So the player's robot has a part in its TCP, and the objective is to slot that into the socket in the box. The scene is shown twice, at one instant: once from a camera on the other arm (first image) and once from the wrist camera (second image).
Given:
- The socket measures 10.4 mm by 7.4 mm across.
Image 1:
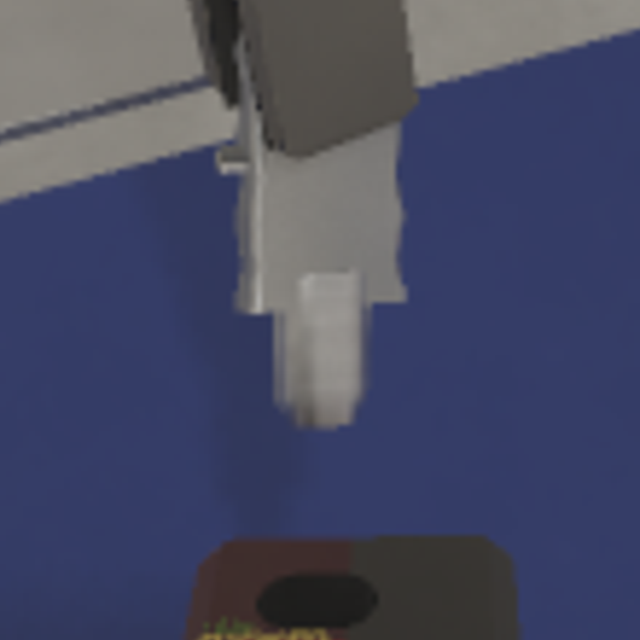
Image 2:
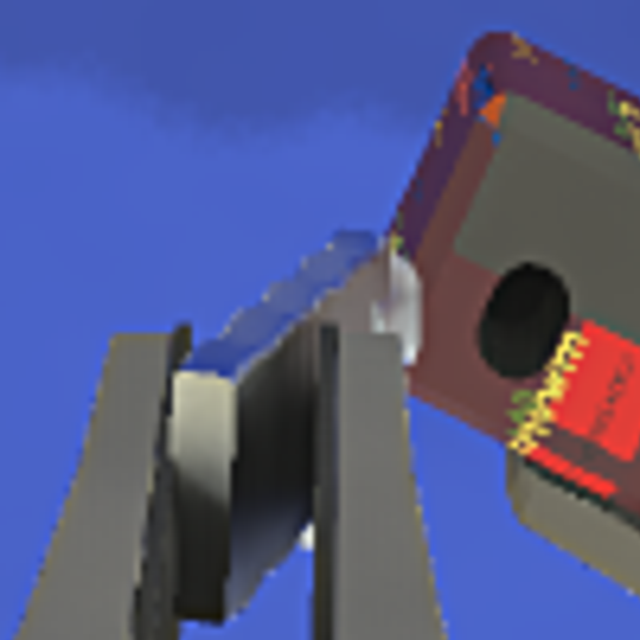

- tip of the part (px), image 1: [321, 423]
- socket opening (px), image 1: [317, 600]
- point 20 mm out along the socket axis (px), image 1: [309, 376]
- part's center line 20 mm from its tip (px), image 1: [320, 193]
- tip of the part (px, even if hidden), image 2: [396, 300]
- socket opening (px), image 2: [523, 321]
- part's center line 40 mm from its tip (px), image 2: [225, 470]
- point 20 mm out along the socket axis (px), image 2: [542, 444]
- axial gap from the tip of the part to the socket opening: 8.3 mm
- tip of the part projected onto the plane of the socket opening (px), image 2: [395, 256]
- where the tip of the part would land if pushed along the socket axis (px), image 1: [324, 508]

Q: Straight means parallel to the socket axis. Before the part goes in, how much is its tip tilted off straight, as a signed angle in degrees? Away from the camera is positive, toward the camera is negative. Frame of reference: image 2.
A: +11°

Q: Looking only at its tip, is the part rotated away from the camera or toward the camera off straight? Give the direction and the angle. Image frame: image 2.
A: Away from the camera, 11°

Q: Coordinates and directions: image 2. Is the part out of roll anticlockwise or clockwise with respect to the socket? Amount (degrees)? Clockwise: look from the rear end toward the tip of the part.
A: anticlockwise, 26°

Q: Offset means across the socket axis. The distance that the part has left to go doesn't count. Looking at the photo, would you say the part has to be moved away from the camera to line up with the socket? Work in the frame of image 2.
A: Yes

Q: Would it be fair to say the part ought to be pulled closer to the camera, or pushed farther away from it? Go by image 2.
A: pushed

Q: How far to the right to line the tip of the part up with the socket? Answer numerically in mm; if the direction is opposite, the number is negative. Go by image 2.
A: 11.2

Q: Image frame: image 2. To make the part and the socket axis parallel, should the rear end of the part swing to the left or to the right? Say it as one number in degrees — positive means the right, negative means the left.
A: 17
